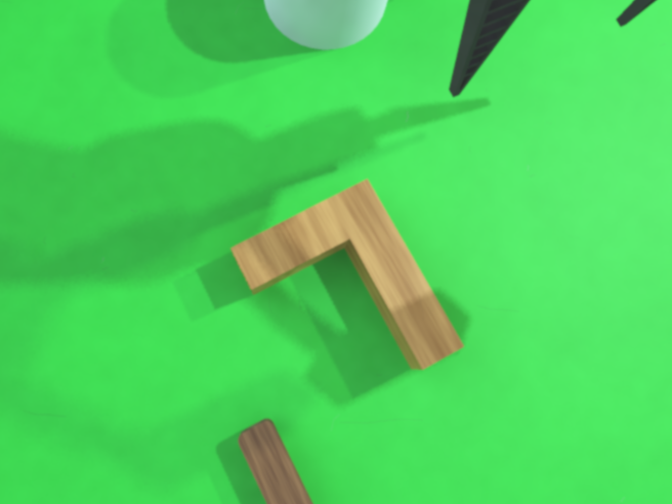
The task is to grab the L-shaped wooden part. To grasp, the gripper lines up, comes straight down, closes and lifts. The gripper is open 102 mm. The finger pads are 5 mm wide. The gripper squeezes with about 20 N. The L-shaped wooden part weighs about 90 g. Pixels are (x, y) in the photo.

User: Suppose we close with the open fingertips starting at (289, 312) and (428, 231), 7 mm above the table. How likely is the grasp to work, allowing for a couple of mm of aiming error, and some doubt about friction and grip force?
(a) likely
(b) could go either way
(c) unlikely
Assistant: a
